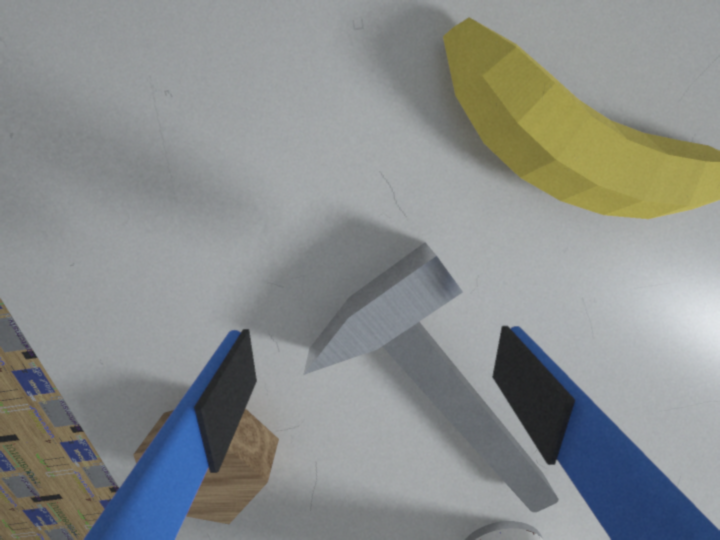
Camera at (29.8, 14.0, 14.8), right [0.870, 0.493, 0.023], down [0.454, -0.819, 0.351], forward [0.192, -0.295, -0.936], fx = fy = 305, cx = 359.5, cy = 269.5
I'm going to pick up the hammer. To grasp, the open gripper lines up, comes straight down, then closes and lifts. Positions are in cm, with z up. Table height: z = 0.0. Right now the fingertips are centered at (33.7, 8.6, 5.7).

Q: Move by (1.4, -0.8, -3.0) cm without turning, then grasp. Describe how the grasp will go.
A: The fingers miss it, and close on air.
